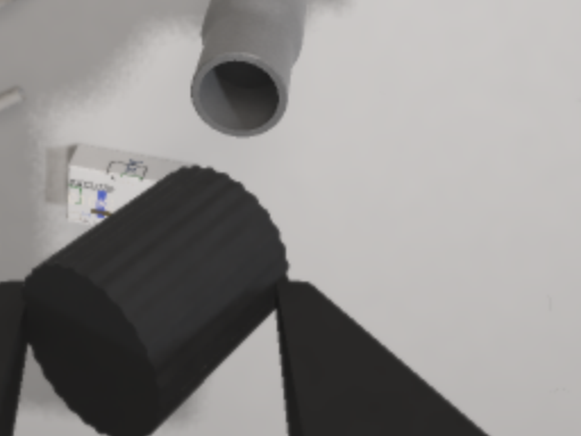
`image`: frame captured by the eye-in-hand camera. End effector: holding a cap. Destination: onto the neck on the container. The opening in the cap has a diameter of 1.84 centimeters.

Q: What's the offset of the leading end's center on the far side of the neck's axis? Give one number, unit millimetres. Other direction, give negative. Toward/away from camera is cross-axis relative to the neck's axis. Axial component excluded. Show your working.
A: Leading end at (219, 241), neck at (238, 96)
Gap along the axis ≈ 34.0 mm
Pushed straight on, it lands at (243, 118)
Its miss has a component of 20.3 px away from the camera
Scale that way ≈ 4.72 px/mm
Offset = 20.3 / 4.72 = 4.3 mm
Answer: 4.3

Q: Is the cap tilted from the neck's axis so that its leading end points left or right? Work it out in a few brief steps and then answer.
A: Leading end at (219, 241)
20 mm back along its center line: (128, 317)
If it were straight, that would be at (198, 345)
The difference has a component of 75.0 px left
At about 7.78 px/mm, that's 75.0 / 7.78 = 9.6 mm
Its rear end leans asin(9.6 / 20) = 29° that way, so its leading end points right
Answer: right

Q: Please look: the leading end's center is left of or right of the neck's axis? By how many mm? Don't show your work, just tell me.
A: right, 1.8 mm

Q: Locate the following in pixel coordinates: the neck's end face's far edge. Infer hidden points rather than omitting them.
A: (230, 136)

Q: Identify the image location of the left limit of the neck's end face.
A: (190, 85)

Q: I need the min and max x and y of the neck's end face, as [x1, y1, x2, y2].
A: [190, 53, 287, 137]

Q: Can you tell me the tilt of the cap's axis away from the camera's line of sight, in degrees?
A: 50°

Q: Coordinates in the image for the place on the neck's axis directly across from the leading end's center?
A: (212, 215)
